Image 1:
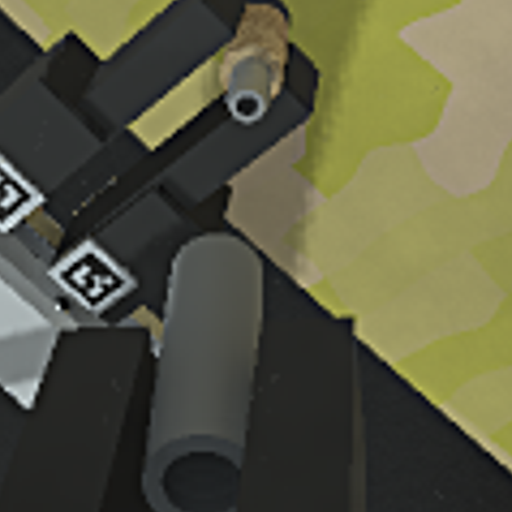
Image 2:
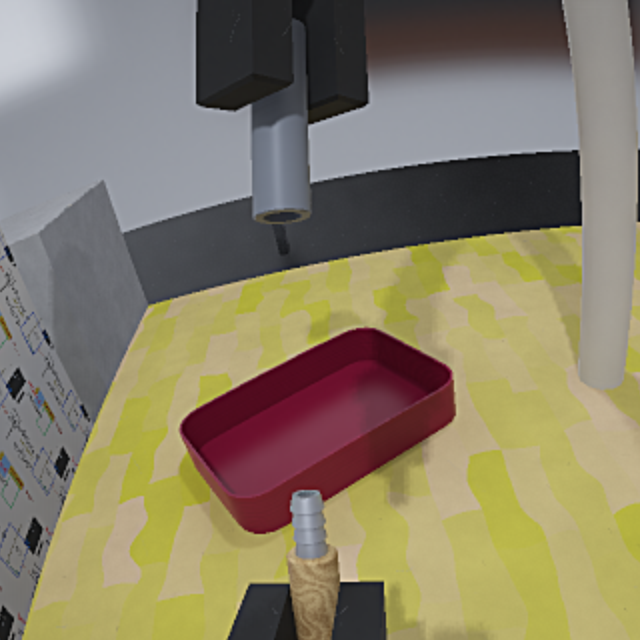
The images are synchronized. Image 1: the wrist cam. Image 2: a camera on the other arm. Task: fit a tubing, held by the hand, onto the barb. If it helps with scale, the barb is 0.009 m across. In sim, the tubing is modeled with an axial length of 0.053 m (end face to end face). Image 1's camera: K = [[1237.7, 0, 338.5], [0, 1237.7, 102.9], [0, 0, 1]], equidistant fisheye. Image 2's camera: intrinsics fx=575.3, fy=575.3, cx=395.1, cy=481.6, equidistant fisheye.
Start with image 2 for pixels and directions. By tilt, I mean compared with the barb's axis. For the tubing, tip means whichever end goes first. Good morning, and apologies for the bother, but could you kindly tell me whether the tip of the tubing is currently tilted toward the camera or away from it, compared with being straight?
Toward
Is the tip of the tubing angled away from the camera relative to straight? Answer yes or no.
no
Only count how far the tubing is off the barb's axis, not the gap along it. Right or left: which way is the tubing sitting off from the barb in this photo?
left
